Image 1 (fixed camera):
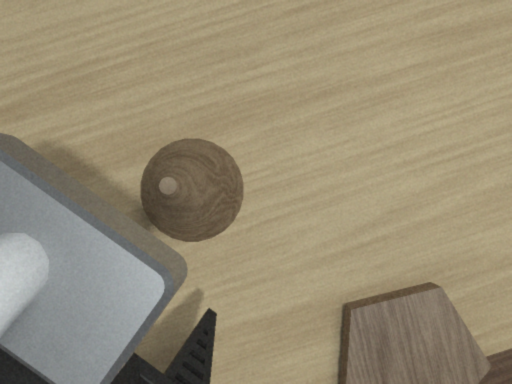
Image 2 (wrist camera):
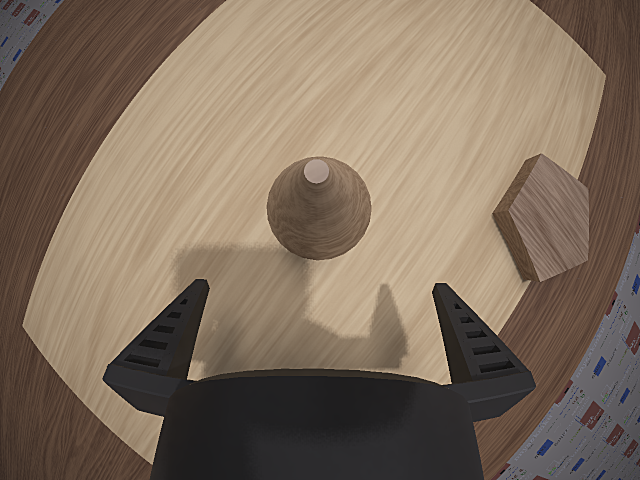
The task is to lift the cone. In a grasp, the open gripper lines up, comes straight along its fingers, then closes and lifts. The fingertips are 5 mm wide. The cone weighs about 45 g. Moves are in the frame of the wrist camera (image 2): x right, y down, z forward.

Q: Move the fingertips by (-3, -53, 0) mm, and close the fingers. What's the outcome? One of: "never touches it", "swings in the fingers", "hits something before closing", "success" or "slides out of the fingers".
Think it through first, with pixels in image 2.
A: Open fingertips: (204, 142) and (424, 143)
Their height above the table: 58 mm
Way in: clear.
The fingers overlap it by 29 mm from their tips.
Width at the pads: 11 mm
Once gripped, the pads press on it about 20° from head-on.
Weight: about 45 g
Center of mass: (318, 201)
The pads can hold that.
Answer: success

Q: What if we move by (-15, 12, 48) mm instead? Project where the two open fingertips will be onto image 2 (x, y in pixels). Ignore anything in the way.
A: (214, 293) and (370, 297)

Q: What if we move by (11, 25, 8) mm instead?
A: (244, 344) and (446, 343)

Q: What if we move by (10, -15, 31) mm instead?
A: (252, 241) and (430, 244)

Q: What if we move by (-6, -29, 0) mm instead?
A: (193, 203) and (418, 206)

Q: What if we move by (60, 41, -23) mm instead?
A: (383, 420) and (573, 384)

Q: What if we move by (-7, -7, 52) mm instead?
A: (231, 256) and (385, 259)
